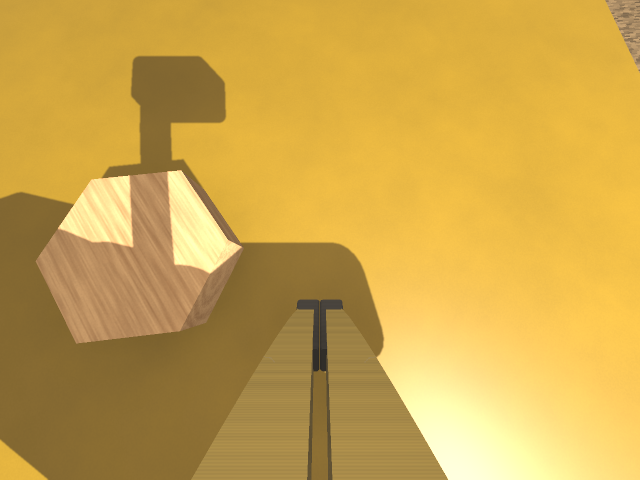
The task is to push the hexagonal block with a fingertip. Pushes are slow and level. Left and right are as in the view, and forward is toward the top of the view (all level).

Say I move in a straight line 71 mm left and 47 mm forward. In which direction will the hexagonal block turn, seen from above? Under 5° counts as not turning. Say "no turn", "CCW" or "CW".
CCW

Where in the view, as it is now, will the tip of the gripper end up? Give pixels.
(175, 210)

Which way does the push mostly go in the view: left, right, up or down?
left

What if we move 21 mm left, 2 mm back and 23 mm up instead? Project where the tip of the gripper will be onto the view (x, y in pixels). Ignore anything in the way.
(258, 323)

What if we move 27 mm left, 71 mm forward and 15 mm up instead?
(258, 149)

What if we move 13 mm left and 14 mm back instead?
(291, 344)
